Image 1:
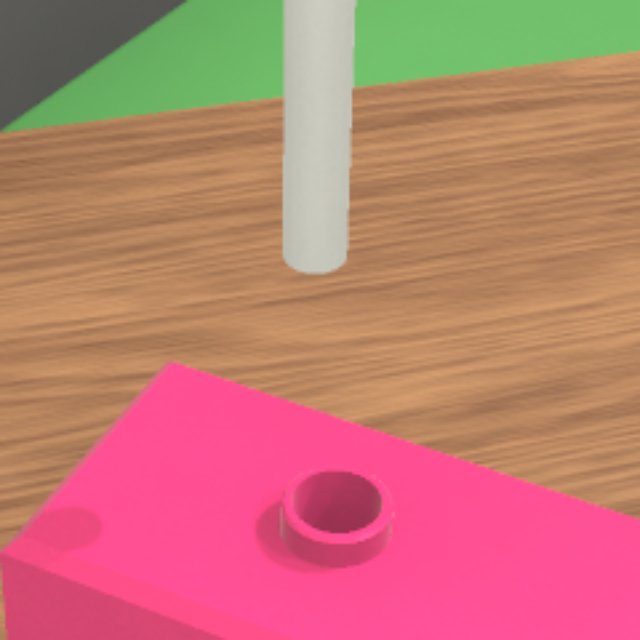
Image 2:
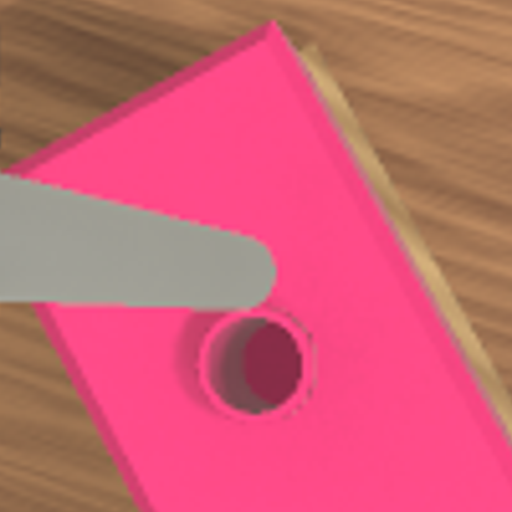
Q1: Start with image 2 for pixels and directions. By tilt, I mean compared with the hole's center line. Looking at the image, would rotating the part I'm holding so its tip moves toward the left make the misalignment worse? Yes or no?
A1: No
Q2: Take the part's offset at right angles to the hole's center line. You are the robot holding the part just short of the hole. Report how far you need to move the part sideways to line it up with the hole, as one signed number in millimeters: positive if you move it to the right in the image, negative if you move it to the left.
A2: -1.9 mm
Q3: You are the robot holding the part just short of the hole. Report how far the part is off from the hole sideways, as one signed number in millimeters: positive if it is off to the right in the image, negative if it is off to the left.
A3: +1.9 mm
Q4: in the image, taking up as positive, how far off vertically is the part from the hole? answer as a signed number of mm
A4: +8.6 mm
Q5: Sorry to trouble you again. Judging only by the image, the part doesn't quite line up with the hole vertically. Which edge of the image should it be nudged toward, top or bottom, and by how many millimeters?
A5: Bottom, 8.6 mm
